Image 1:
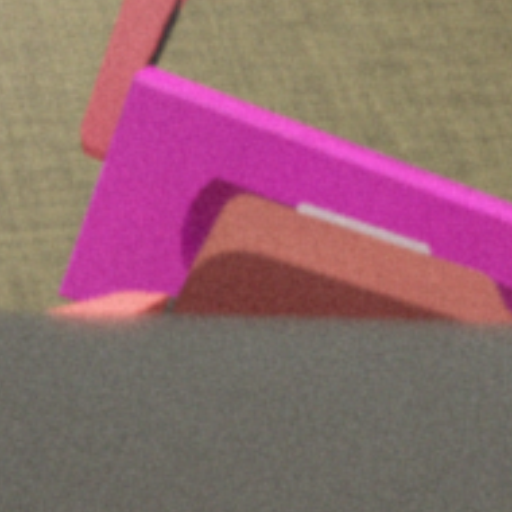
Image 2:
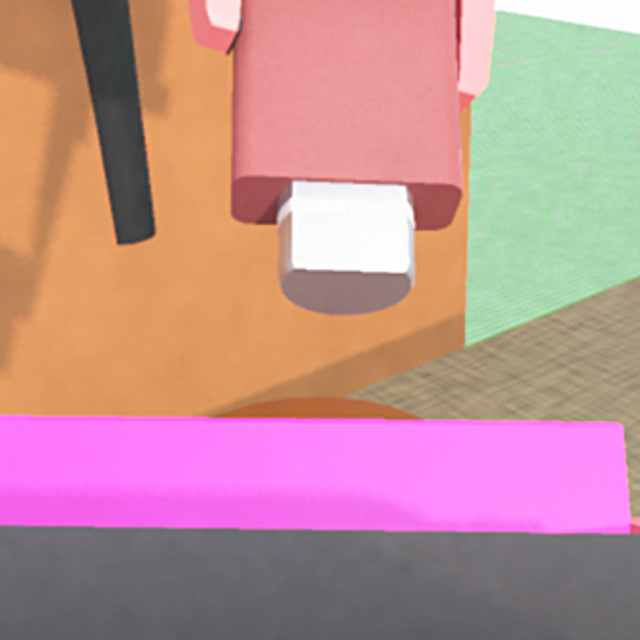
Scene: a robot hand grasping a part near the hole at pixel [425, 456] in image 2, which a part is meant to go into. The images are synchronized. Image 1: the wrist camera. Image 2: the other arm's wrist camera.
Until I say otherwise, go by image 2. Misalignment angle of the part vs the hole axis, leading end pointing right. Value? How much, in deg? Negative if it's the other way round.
0

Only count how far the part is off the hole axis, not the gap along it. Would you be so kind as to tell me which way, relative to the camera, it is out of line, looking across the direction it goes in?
Toward the camera

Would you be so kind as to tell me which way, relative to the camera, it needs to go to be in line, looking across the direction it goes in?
Away from the camera

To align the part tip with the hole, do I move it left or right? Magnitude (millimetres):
Right, 11 mm

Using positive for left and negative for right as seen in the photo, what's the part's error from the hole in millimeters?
+11 mm
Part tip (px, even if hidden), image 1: (351, 265)
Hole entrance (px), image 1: (258, 243)
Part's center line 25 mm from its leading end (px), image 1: (349, 309)
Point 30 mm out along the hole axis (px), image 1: (242, 287)
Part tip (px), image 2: (346, 287)
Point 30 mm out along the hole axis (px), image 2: (419, 272)
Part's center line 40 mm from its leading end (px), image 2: (343, 53)
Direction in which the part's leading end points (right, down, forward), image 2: [0.01, 0.97, -0.25]
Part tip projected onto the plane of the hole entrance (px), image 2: (348, 442)
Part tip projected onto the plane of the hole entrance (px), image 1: (352, 232)

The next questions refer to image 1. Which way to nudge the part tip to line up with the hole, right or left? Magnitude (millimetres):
Left, 13 mm

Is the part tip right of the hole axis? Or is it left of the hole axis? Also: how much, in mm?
Right, 13 mm
